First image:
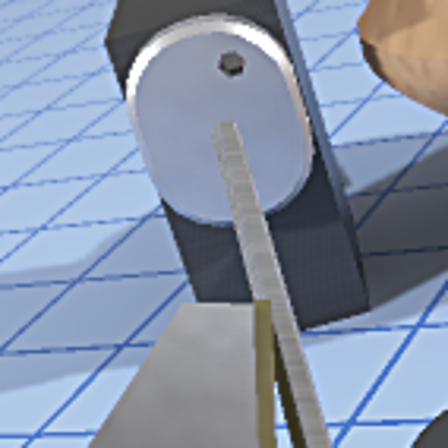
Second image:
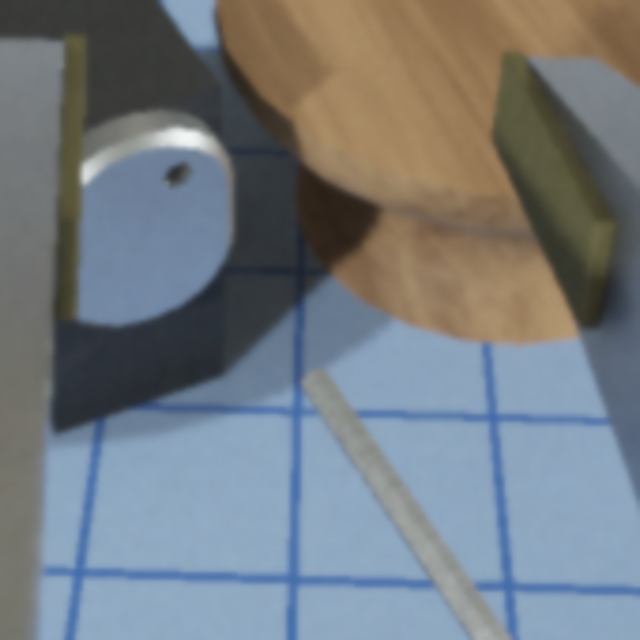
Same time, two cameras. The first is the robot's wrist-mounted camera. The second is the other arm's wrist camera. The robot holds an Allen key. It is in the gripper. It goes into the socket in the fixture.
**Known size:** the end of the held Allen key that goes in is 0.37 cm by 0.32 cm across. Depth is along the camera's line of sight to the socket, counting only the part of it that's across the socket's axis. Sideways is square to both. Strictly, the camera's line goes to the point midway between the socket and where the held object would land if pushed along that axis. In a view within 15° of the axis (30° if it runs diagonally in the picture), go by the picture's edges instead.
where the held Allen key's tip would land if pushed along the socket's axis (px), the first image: (228, 53)
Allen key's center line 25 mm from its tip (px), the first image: (248, 216)
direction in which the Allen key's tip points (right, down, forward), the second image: [-0.49, -0.62, 0.62]
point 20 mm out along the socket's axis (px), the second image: (241, 275)
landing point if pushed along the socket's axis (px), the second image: (177, 165)

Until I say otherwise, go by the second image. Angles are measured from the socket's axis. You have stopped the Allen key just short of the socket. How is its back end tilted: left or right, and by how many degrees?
Right, 2°

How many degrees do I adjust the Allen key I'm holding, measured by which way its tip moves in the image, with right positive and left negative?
2°

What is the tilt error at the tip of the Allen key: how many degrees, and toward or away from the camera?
9° toward the camera

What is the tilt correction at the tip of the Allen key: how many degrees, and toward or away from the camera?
9° away from the camera
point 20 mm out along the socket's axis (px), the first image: (230, 101)
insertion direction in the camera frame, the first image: [-0.09, -0.38, 0.92]
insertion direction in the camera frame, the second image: [-0.42, -0.54, 0.73]

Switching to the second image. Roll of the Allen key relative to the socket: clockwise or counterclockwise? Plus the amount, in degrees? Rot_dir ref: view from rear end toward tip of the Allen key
Hard to tell from this view: probably between 33° clockwise and 2° clockwise. I'd look again from closer, or from another side.
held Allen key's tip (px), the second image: (312, 377)
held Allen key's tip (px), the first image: (224, 131)
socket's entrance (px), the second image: (178, 175)
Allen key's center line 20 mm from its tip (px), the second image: (408, 519)
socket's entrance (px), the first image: (231, 64)

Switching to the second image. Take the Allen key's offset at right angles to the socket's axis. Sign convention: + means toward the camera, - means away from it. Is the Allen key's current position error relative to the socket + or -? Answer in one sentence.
The error is +.

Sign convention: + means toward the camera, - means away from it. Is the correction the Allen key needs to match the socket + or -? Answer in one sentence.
The correction is -.
